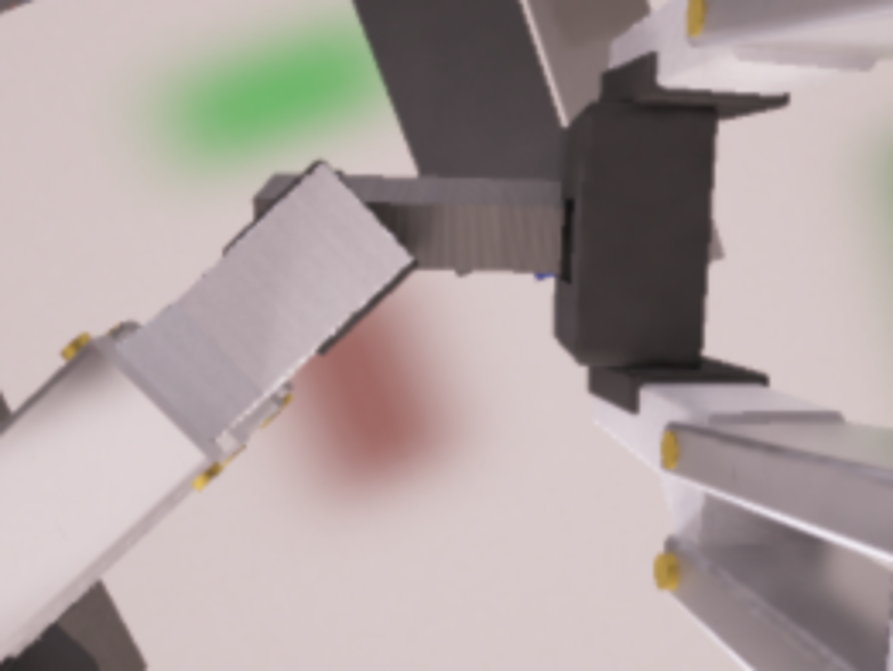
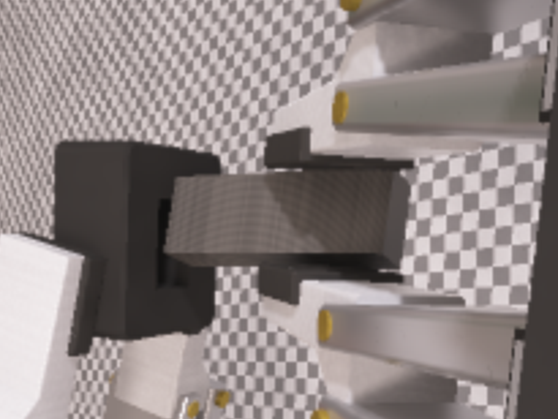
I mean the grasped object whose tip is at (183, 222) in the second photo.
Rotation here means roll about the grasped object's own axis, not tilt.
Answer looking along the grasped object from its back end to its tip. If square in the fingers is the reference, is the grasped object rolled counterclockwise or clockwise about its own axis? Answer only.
clockwise
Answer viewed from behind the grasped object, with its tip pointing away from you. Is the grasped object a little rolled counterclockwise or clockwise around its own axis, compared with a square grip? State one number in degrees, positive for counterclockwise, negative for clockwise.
-17.1
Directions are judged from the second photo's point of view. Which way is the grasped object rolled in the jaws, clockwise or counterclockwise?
clockwise
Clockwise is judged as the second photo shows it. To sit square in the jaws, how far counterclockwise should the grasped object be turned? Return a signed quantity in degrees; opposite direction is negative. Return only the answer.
17.1
